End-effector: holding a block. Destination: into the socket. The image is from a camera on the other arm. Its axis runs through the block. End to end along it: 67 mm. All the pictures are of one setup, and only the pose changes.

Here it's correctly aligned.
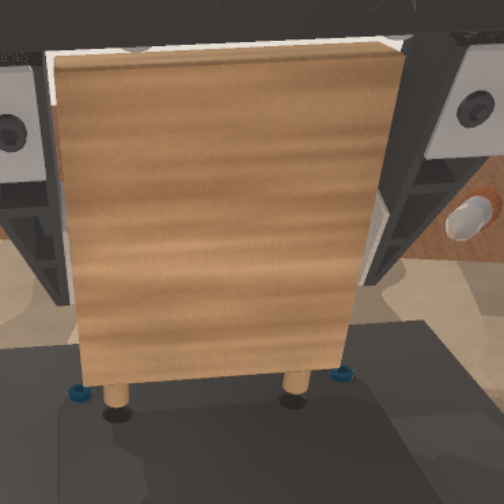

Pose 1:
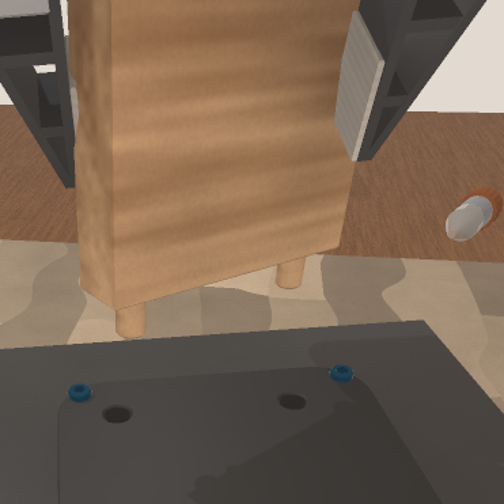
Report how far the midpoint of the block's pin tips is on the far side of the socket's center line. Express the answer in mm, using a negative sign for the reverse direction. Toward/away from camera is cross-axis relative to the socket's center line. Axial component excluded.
-3
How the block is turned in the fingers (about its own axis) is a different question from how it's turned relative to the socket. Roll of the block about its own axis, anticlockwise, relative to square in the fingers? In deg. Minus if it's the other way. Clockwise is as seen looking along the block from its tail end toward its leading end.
30
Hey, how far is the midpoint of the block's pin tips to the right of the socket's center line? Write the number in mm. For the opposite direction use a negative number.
1

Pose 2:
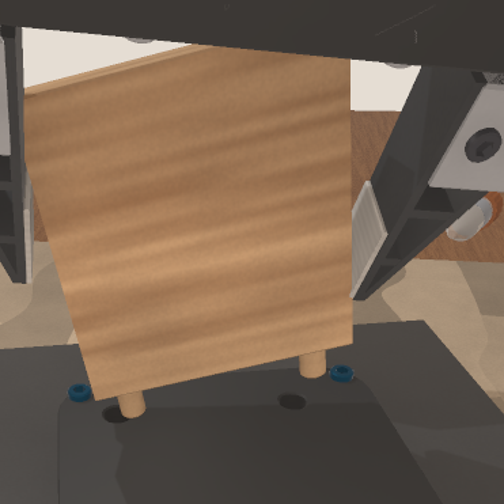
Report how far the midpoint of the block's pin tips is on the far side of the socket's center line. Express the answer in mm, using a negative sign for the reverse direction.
0
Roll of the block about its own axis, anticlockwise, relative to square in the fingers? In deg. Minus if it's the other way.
-1
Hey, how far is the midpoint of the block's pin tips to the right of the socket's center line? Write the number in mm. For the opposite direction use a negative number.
4

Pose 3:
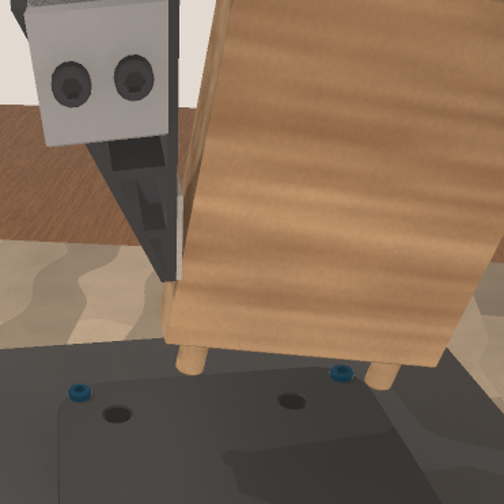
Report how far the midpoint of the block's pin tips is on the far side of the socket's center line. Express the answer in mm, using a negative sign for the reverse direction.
-6
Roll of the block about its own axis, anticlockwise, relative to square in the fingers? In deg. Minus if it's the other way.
0
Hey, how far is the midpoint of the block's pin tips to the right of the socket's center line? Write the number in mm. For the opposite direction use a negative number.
17

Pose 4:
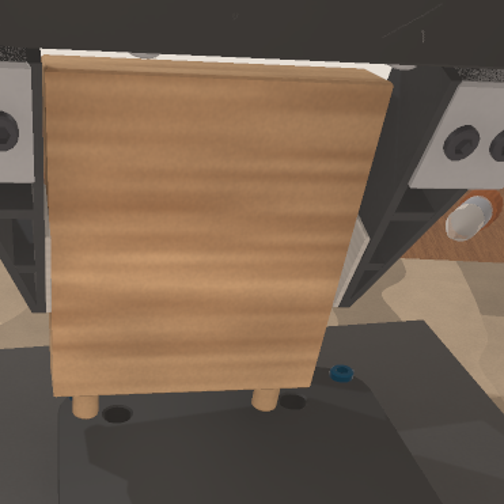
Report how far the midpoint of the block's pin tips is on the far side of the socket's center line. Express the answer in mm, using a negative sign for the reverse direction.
-4
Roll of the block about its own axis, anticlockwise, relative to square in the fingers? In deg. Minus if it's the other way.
0
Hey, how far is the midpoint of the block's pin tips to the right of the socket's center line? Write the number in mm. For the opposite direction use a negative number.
-7

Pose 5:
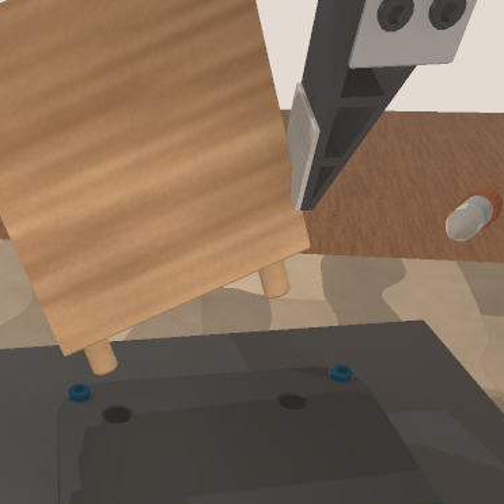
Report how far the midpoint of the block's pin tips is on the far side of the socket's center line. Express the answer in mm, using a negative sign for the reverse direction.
4
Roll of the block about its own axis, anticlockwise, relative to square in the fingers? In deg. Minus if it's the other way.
8
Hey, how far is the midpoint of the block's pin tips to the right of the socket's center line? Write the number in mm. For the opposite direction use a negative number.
-4
